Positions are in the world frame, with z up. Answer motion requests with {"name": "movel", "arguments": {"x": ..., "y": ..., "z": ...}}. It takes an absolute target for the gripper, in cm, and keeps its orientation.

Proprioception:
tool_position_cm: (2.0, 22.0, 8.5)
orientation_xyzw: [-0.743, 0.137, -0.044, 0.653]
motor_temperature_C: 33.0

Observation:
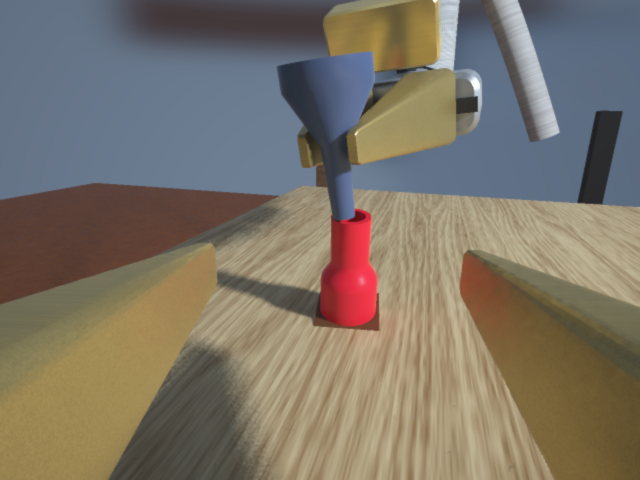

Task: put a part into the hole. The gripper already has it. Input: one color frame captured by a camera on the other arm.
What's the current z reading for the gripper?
8.5
